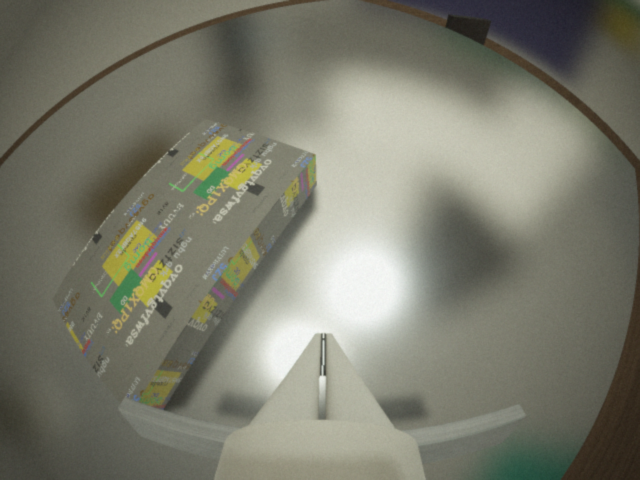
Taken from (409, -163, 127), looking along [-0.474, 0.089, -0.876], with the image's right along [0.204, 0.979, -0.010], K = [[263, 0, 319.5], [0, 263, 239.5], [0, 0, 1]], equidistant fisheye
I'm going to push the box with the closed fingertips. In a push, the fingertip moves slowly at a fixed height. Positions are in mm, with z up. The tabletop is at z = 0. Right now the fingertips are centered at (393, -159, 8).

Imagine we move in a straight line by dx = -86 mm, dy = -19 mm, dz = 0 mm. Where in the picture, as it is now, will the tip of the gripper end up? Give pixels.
(262, 193)

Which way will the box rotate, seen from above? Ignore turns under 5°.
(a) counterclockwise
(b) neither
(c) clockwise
a
